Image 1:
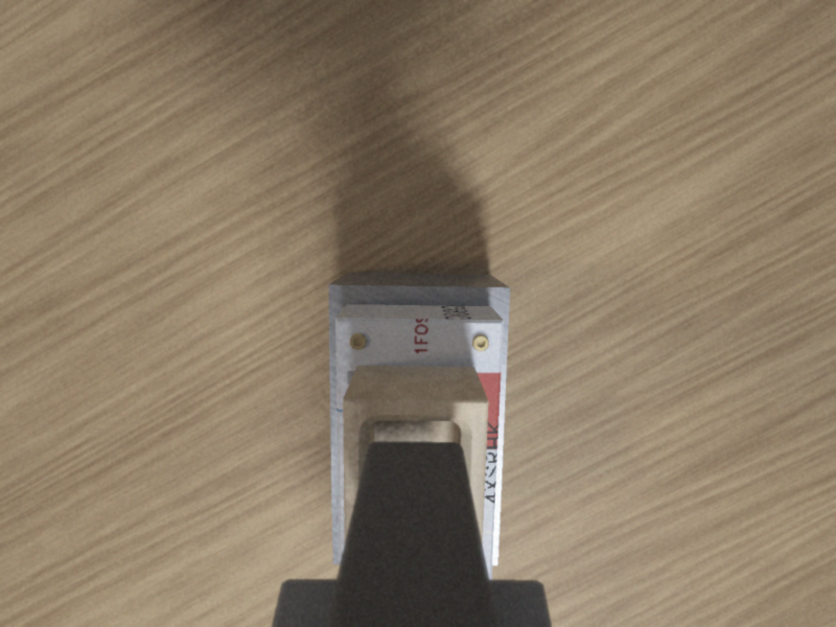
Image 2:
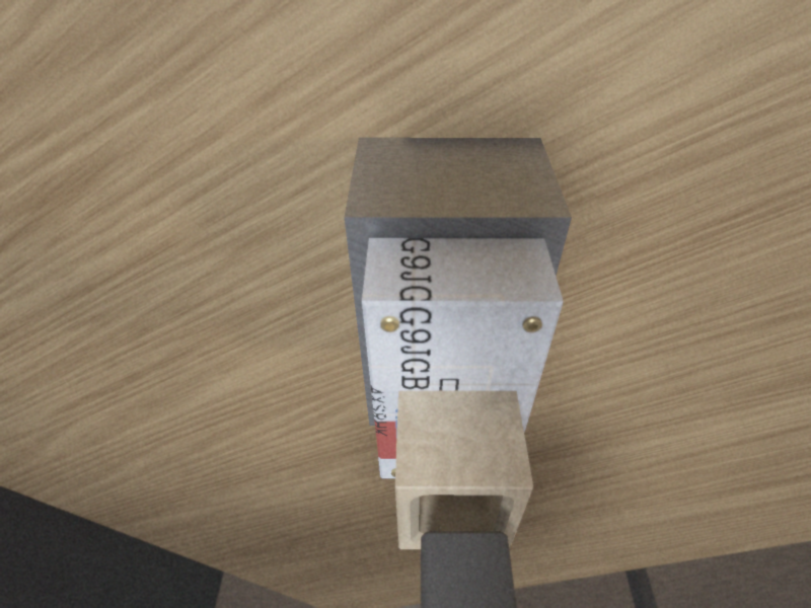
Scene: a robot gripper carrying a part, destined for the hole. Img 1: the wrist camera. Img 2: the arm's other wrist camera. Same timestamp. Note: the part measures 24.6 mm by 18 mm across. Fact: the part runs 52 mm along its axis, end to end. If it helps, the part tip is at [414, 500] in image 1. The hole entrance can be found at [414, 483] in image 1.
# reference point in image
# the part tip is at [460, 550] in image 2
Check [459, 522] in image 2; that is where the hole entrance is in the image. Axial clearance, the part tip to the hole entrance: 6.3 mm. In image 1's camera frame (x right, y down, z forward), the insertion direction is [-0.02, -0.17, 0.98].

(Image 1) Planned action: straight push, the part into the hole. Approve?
Yes. It's lined up and straight, so guide it straight in.
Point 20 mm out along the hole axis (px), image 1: [414, 545]
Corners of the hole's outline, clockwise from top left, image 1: [368, 424], [462, 425], [458, 540], [368, 540]
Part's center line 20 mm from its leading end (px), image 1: [413, 571]
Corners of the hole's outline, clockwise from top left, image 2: [419, 498], [506, 499], [493, 542], [418, 542]
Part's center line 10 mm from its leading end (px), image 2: [464, 601]
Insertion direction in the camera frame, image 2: [0.00, -0.70, 0.71]
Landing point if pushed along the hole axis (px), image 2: [459, 522]
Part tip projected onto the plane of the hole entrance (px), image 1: [414, 484]
